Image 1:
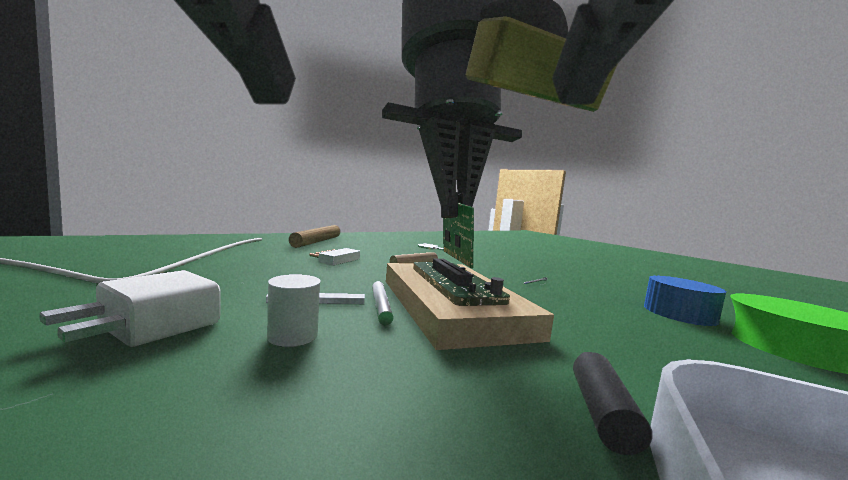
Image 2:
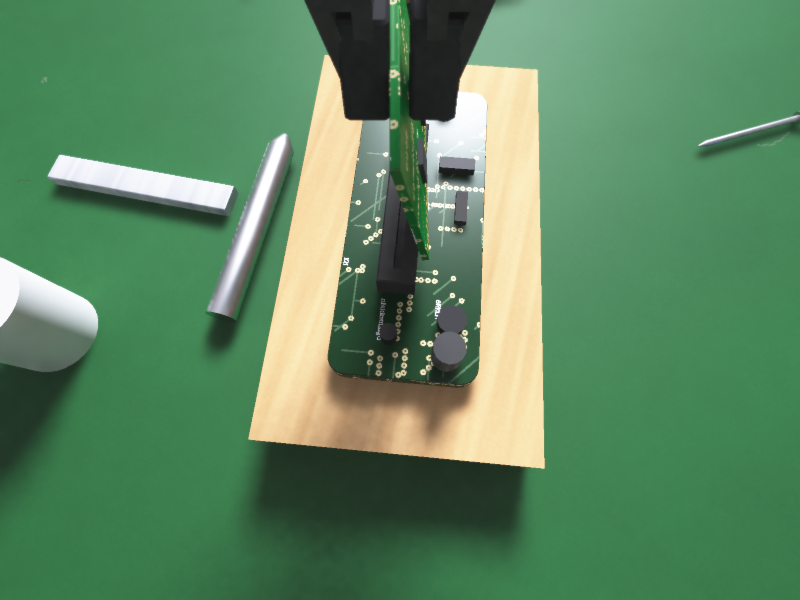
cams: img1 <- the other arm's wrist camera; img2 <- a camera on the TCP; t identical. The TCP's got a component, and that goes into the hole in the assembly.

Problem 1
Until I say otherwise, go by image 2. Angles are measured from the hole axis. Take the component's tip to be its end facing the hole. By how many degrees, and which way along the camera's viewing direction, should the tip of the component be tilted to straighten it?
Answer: 5.5° toward the camera

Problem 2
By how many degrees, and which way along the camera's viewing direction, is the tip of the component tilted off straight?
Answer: 5.5° away from the camera

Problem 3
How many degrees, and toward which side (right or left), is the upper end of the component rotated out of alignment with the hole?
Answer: 9.5° to the left

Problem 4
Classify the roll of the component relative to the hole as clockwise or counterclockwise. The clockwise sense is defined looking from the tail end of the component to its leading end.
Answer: Counterclockwise

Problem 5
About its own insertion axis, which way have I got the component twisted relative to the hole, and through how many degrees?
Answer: Counterclockwise, through 5.3 degrees.

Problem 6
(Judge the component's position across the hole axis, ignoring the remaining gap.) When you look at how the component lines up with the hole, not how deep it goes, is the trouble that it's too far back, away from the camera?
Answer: Yes

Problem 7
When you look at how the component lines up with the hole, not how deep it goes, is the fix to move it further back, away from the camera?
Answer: No

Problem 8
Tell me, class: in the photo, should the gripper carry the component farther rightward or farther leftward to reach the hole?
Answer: It should carry it farther leftward.

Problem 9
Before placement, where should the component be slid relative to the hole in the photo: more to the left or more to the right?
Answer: It should be slid more to the left.
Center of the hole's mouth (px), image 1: (451, 265)
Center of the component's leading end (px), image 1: (457, 259)
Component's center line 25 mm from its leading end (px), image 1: (457, 223)
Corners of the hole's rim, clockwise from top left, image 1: (439, 259), (441, 259), (464, 273), (461, 273)
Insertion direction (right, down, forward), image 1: [-0.09, 0.99, 0.14]
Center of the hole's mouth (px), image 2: (404, 196)
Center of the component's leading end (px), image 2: (424, 183)
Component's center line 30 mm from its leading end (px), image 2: (403, 95)
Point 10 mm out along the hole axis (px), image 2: (404, 171)
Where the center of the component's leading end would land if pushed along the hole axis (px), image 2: (423, 194)
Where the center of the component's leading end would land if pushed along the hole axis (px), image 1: (456, 265)
